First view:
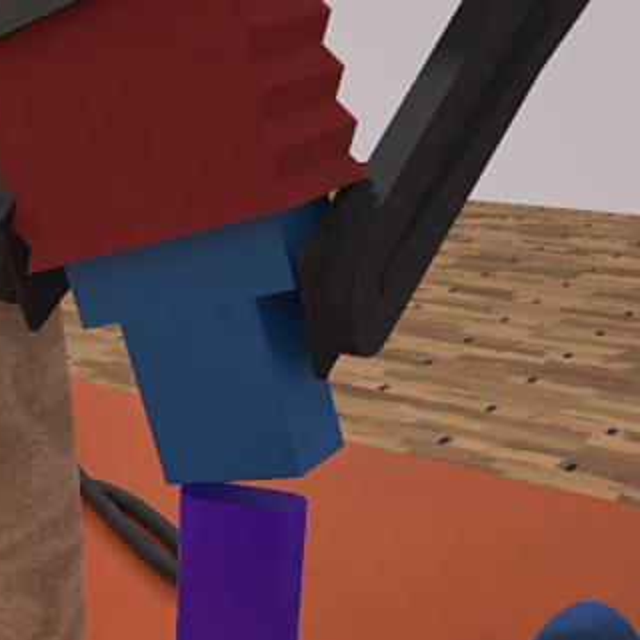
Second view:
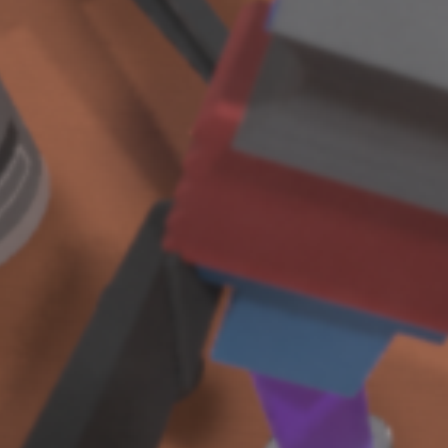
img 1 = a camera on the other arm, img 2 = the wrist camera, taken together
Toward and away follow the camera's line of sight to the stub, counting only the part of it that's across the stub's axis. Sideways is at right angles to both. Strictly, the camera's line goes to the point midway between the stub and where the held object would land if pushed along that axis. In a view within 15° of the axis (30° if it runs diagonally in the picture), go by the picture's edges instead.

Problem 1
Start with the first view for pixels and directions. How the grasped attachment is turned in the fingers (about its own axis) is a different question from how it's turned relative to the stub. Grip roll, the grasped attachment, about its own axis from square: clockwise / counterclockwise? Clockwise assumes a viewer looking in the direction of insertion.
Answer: Clockwise

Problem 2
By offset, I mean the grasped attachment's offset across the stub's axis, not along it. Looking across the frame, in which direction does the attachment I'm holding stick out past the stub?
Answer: To the right.

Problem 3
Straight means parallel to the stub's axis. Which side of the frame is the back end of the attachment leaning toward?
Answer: Left

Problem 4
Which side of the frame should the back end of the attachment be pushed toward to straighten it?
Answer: Right

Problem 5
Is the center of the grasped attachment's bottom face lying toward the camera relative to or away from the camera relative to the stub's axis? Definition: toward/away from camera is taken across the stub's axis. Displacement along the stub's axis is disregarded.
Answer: Away

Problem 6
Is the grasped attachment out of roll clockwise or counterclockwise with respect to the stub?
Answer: Clockwise

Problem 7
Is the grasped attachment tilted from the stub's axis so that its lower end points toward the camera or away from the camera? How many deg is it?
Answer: 6° toward
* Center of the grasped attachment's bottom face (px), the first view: (253, 466)
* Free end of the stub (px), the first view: (242, 495)
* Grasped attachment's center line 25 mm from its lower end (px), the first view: (203, 286)
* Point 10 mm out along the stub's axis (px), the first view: (246, 425)
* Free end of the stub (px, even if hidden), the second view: (300, 341)
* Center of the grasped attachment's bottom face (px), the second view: (292, 342)
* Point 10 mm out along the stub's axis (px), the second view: (293, 314)
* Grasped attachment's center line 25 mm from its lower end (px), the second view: (332, 265)
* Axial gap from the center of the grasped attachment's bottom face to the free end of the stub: 3.7 mm
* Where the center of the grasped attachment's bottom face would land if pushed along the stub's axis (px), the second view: (295, 352)
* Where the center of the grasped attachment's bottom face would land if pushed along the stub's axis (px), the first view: (252, 491)

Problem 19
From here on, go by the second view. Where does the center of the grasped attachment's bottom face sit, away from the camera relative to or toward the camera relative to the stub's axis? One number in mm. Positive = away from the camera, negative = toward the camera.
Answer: -1.4

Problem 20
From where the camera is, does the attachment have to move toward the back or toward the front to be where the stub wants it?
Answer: back
